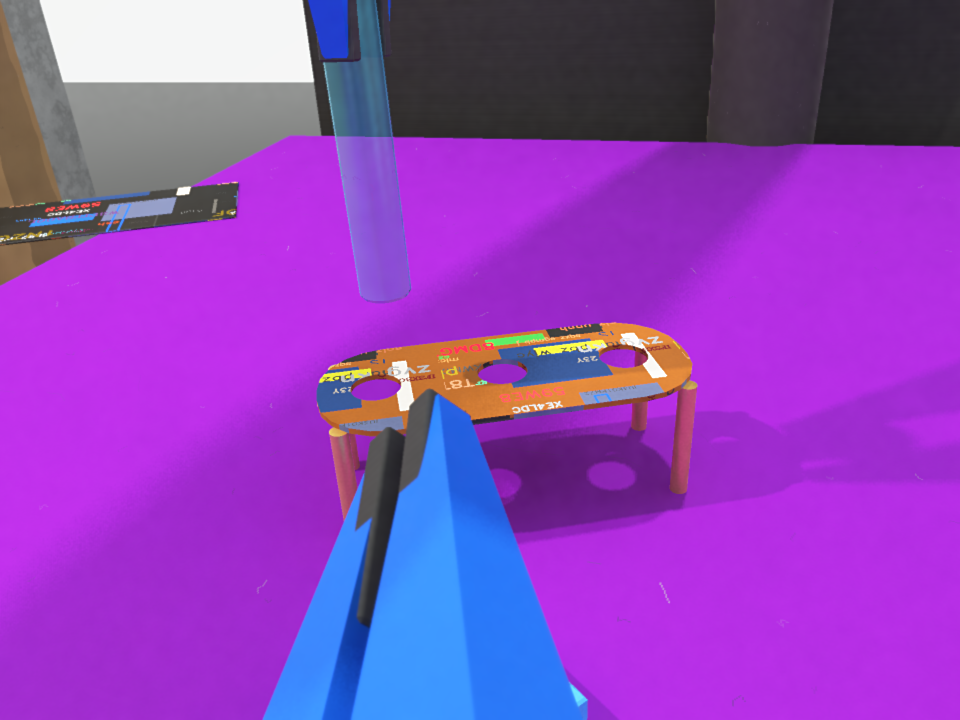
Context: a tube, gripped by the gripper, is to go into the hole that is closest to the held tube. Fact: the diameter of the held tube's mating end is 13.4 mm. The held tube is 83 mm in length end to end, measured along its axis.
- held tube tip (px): (386,293)
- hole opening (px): (376,387)
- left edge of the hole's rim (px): (350,390)
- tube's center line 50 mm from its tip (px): (358,94)
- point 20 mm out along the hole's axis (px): (367,321)
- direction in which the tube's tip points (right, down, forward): [0.07, 0.87, 0.48]
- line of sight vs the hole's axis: 60 deg
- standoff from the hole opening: 26.6 mm
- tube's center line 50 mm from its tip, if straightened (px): (363,94)
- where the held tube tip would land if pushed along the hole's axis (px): (396,381)

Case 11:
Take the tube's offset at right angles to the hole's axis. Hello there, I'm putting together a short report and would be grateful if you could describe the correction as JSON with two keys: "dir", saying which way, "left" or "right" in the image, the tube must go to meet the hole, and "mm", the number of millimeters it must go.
{"dir": "left", "mm": 5.6}

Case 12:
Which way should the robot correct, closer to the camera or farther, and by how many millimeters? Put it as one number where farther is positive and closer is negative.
-1.5 mm

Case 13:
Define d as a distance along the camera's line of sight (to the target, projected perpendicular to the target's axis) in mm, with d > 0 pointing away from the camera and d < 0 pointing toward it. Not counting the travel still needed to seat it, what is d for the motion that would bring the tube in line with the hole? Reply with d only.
-1.5
